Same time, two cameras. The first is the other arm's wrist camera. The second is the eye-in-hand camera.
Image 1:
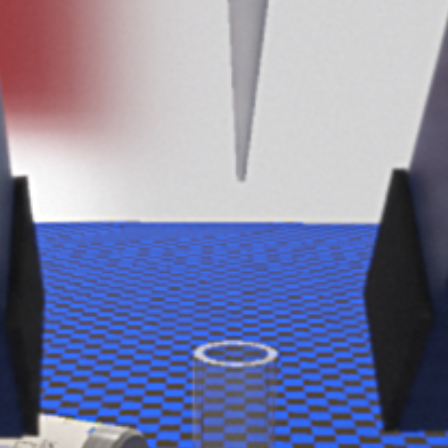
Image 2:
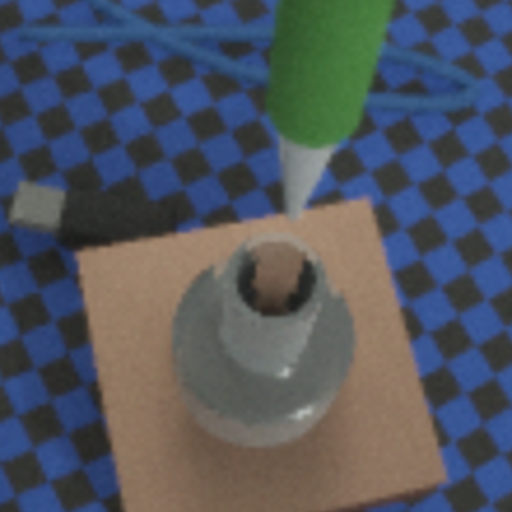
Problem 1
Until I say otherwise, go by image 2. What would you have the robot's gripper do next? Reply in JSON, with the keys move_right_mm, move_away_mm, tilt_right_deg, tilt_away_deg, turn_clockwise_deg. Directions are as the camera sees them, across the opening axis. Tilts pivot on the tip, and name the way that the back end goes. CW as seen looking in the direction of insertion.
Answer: {"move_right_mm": -0.5, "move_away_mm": 1.2, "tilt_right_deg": 0, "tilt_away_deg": 1, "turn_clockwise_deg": 0}
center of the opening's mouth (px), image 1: (235, 353)
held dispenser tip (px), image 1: (241, 181)
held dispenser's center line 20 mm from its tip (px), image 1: (244, 89)
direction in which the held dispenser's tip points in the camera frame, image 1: [-0.01, 0.94, 0.33]
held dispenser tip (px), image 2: (292, 216)
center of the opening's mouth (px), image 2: (275, 278)
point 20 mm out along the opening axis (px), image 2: (282, 247)
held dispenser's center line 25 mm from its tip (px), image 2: (303, 159)
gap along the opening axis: 40 mm
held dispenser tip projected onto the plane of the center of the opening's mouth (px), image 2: (277, 285)
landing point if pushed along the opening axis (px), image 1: (237, 351)
